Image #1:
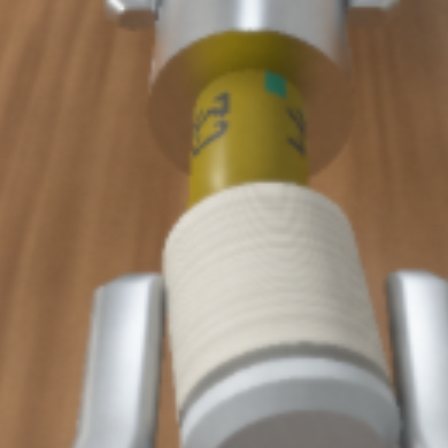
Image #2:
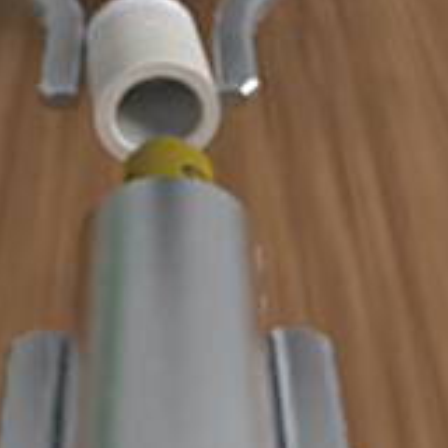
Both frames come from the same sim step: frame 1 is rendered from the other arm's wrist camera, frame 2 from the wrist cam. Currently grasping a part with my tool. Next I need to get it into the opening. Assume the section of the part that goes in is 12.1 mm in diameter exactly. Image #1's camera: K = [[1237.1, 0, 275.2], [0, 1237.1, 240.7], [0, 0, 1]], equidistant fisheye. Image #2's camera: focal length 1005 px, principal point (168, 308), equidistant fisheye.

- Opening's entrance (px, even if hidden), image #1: (259, 256)
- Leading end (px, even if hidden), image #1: (248, 225)
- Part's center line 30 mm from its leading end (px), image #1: (251, 50)
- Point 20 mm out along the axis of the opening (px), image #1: (236, 122)
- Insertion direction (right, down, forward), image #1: [0.13, 0.68, -0.72]
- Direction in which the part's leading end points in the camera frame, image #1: [0.01, 0.69, -0.72]
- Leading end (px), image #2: (166, 165)
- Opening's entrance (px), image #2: (158, 116)
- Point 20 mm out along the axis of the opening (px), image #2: (177, 202)
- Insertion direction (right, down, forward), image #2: [-0.13, -0.69, 0.71]
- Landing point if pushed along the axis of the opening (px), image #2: (159, 134)
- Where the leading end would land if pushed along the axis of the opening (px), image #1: (258, 280)
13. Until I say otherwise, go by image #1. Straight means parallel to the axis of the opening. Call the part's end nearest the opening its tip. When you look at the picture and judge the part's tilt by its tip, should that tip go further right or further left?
The tip should go further right.
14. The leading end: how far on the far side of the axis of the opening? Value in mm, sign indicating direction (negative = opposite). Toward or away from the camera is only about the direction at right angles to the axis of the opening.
3.1
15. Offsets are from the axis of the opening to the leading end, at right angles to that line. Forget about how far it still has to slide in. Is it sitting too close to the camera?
No
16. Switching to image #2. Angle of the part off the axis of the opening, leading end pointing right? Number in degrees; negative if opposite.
7
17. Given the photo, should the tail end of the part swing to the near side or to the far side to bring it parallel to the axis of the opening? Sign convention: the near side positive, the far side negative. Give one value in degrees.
-1
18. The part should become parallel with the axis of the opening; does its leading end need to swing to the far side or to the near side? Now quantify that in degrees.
Near side, 1°
